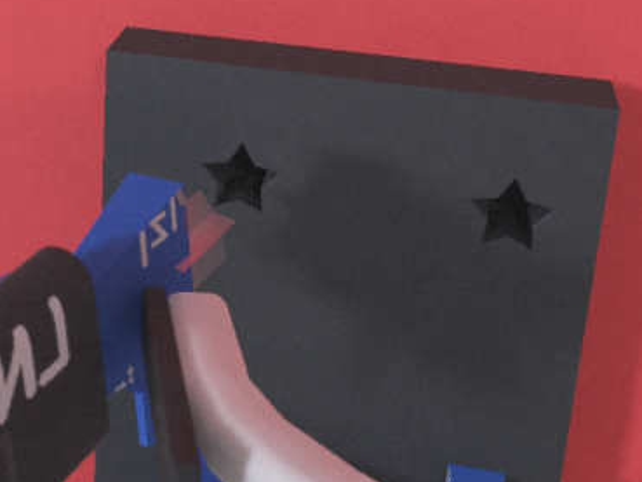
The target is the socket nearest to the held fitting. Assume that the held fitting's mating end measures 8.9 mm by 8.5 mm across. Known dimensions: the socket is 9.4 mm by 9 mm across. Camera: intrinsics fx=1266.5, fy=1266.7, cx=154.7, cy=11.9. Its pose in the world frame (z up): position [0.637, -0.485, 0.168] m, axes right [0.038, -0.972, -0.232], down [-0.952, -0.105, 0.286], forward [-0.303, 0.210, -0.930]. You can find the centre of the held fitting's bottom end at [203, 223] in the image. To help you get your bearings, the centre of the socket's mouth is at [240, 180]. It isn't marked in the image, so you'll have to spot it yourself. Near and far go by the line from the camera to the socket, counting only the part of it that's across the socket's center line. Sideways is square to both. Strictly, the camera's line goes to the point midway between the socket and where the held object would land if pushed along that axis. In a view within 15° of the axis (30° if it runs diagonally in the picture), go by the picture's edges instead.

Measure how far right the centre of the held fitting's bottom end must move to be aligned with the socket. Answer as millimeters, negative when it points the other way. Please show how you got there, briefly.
Tip at [203, 223], socket at [240, 180]
Gap along the axis ≈ 12.7 mm
Pushed straight in, it lands at [223, 178]
Its miss has a component of 15.9 px left
Scale that way ≈ 8.04 px/mm
Offset = 15.9 / 8.04 = 2.0 mm
Final answer: 2.0

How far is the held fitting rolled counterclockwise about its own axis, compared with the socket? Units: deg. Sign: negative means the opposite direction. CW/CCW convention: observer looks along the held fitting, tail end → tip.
5

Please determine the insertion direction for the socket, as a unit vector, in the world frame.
[0.00, 0.00, -1.00]

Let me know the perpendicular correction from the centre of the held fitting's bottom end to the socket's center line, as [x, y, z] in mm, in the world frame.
[0.1, -2.1, 0.0]

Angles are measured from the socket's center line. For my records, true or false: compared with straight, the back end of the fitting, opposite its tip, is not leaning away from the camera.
False

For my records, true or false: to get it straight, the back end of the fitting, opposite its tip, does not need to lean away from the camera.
True

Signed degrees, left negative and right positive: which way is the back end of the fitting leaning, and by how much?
-16°

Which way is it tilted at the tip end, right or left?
right

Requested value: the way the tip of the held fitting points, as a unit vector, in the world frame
[0.11, -0.32, -0.94]

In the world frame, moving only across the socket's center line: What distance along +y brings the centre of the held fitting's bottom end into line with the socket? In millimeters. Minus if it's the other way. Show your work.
Move right ≈ 2.0 mm, along [-0.31, -0.95, 0.00]
Move to the far side ≈ -0.7 mm, along [-0.95, 0.31, 0.00]
y: 2.0 × -0.95 + -0.7 × 0.31 = -2.1 mm
Final answer: -2.1

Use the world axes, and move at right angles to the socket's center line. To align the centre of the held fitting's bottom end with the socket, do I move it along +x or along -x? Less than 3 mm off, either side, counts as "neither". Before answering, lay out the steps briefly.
Move right ≈ 2.0 mm, along [-0.31, -0.95, 0.00]
Move to the far side ≈ -0.7 mm, along [-0.95, 0.31, 0.00]
x: 2.0 × -0.31 + -0.7 × -0.95 = 0.0 mm
Final answer: neither

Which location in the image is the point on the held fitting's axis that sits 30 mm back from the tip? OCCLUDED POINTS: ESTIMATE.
[49, 367]

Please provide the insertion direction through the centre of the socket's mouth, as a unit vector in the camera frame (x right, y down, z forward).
[0.23, -0.29, 0.93]

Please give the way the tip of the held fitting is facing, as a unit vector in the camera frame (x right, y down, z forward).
[0.53, -0.34, 0.78]

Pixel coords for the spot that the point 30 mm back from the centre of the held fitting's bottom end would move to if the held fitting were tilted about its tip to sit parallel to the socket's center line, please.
[141, 364]
